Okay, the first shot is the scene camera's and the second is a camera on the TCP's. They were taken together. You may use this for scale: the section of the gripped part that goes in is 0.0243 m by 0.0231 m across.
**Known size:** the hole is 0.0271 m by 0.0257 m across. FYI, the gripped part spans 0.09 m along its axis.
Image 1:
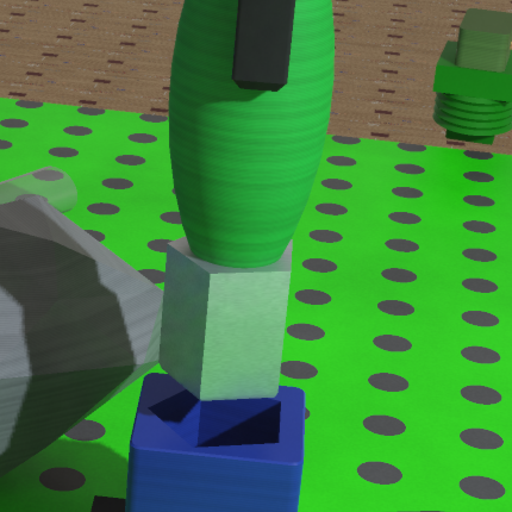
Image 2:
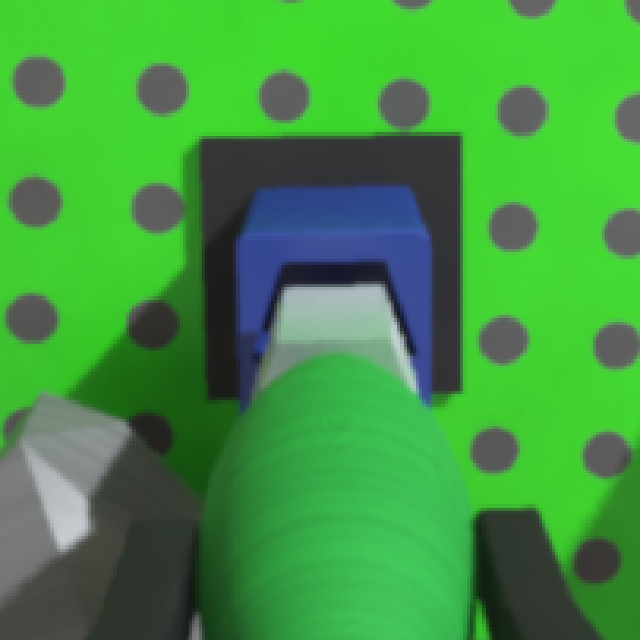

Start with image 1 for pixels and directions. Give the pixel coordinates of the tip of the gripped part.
(224,374)
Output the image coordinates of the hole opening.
(220,415)
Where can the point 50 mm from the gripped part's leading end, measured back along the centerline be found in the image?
(247,126)
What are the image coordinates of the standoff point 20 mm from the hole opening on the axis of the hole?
(229,322)
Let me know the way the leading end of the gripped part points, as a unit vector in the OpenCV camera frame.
[-0.05, 0.91, 0.42]
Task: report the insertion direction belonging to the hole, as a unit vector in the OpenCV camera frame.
[-0.05, 0.91, 0.42]
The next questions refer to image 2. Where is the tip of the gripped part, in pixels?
(334,349)
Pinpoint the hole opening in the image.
(334,330)
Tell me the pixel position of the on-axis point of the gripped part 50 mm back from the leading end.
(337,502)
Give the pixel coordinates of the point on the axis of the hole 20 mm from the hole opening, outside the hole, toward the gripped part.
(335,375)
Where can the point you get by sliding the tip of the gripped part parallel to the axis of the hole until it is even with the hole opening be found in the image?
(334,330)
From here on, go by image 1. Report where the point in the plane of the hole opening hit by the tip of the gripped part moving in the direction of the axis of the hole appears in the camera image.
(220,415)
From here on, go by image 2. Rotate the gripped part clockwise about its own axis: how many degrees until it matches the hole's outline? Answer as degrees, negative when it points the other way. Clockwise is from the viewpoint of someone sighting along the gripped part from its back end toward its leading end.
0.0
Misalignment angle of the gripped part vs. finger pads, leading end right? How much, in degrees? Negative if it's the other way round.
0.0
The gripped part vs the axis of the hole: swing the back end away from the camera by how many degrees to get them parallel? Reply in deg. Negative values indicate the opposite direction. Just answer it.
0.0
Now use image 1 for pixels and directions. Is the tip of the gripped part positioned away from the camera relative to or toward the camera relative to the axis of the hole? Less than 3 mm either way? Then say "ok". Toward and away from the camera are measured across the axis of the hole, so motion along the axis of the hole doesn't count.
ok
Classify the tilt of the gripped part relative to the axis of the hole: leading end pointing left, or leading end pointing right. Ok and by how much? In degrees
0.0 degrees
